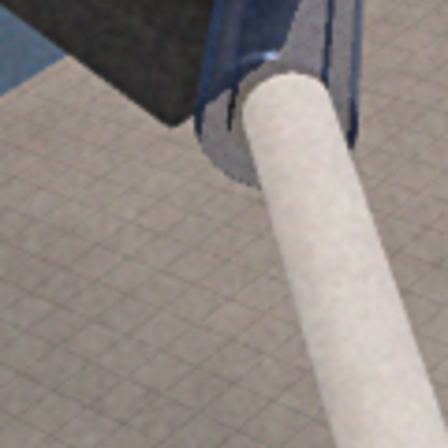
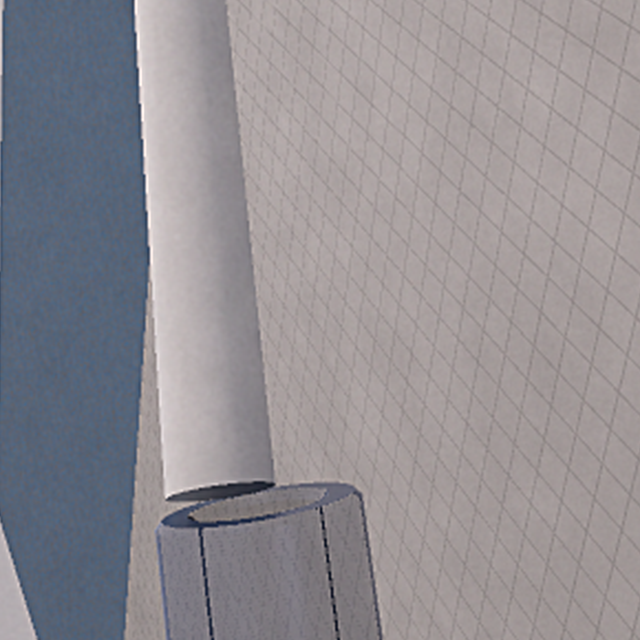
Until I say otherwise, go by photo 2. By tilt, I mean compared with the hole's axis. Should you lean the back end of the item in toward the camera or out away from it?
toward
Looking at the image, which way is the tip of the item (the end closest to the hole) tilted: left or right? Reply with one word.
left
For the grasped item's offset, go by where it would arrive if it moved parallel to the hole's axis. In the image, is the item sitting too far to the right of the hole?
No
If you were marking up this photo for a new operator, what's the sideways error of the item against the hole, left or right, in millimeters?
Left, 2 mm
